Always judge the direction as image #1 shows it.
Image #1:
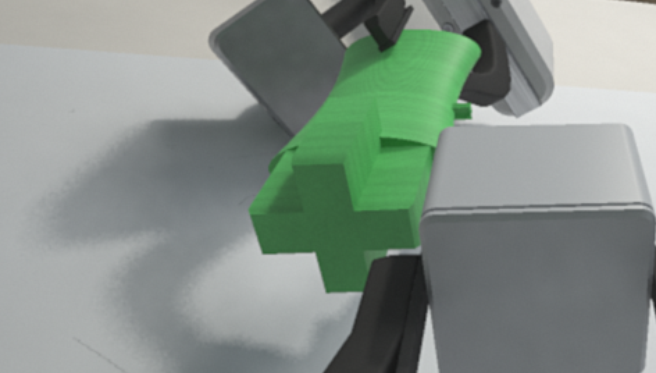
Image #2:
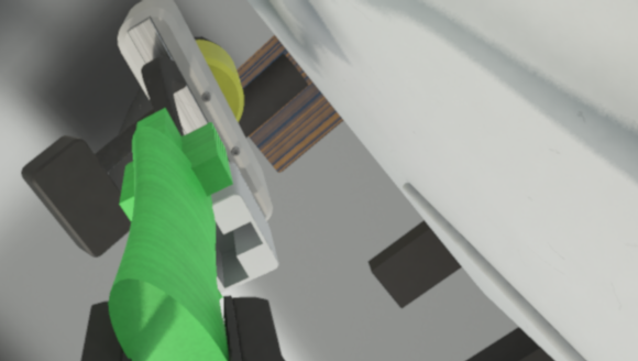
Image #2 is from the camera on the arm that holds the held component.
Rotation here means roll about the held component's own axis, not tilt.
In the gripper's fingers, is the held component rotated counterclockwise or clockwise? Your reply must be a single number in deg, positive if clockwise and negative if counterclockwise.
27
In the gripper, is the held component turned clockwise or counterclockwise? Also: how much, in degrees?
27° clockwise
